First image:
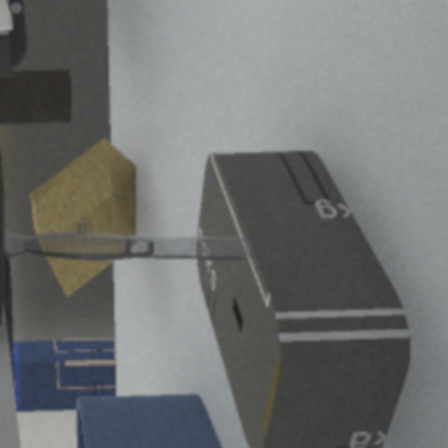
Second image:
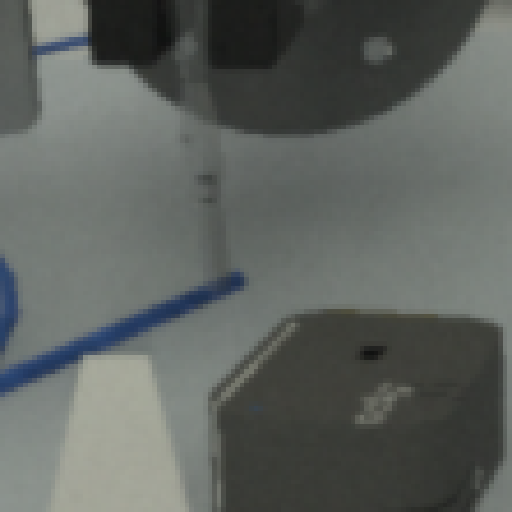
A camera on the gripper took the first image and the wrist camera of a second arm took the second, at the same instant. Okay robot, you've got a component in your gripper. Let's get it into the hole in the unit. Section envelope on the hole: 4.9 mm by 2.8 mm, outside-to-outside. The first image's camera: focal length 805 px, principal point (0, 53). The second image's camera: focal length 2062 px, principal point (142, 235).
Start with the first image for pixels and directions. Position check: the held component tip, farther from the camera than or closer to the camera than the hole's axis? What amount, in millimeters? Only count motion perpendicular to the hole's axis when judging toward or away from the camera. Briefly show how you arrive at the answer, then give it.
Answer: The first image: leading end at (244, 248), hole at (237, 314)
The second image: leading end at (217, 288), hole at (371, 352)
Let g be the gap along the axis, d the offset away from the first image's camera, and s the offset downward in the first image
s ≈ -9.0 mm
In the first image it looks -1.8 mm out along the axis: 0.97 g + 0.25 d + 0.01 s = -1.8
In the second image it looks -20.5 mm across the axis (right is positive): 0.53 d + 0.85 s = -20.5
Solving: g = 4.5 mm, d = -24.2 mm
Answer: 24.2 mm closer
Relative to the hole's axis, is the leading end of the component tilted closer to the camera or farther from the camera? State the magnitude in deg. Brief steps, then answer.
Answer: If it were straight, the component would be seen about 75° from end-on
It's seen about 72° from end-on
Its tail end leans 75 - 72 = 3° closer to the camera, so its leading end points farther from the camera
Answer: 3 degrees farther
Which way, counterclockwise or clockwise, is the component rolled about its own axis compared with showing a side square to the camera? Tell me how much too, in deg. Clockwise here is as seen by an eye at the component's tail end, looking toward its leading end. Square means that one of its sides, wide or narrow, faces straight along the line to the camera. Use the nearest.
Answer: 5 degrees clockwise
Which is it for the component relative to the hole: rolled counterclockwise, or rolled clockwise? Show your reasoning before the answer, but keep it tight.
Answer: Across its leading end, its midline runs from (244, 238) to (244, 258)
Matched to the hole, that would run from (246, 241) to (242, 255)
So it's rolled about 39° counterclockwise
Answer: counterclockwise
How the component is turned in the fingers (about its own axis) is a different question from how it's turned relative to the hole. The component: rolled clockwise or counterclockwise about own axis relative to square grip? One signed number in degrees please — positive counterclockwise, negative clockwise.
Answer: 29
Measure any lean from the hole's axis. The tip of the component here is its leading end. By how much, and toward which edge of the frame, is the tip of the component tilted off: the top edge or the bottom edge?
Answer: 3° toward the bottom edge
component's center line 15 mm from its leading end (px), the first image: (129, 246)
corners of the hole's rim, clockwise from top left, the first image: (234, 296), (242, 320), (240, 333), (232, 308)
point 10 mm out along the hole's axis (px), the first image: (173, 316)
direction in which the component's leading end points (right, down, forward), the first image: [1.00, 0.02, 0.02]
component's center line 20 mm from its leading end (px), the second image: (201, 144)
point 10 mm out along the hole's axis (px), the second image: (369, 277)
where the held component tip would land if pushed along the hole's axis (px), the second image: (219, 319)
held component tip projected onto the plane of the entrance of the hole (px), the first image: (278, 247)
